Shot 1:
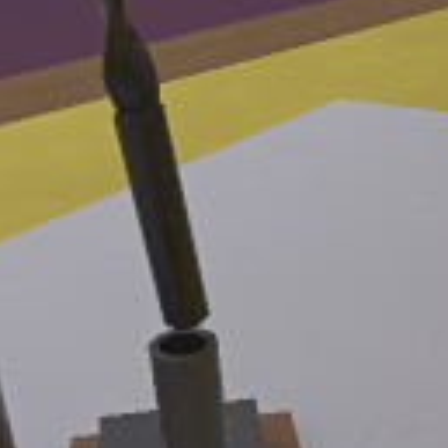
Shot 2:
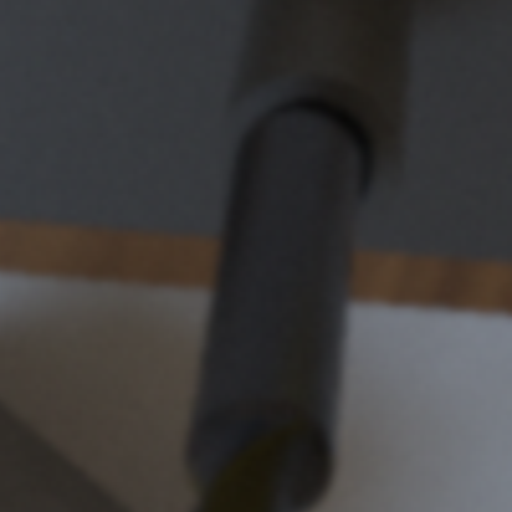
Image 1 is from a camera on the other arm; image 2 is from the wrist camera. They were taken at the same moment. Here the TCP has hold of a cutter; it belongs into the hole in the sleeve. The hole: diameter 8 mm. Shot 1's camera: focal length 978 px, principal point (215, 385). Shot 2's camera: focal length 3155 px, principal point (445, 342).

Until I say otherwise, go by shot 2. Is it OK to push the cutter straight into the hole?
No. Tilt the cutter's tail end 5 degrees towards the camera, pivoting on its leading end. Shift the cutter 0.8 mm right and 1.2 mm away from the camera. Then slide it straight in.
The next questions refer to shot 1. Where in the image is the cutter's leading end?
(187, 320)
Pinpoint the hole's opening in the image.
(182, 343)
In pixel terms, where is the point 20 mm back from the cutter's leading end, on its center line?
(160, 204)
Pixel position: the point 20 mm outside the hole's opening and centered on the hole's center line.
(167, 227)
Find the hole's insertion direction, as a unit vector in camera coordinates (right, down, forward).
[0.10, 0.86, 0.50]
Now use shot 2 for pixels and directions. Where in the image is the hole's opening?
(310, 162)
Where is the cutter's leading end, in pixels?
(297, 163)
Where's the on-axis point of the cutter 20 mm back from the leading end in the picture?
(277, 325)
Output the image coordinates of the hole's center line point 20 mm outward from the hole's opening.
(293, 289)
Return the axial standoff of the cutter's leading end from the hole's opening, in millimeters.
3.6
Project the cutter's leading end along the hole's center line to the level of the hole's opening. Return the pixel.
(300, 143)
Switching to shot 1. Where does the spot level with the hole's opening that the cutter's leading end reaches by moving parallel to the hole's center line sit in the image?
(190, 340)
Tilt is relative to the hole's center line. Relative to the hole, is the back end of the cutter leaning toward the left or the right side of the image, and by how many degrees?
Toward the left side, 5 degrees
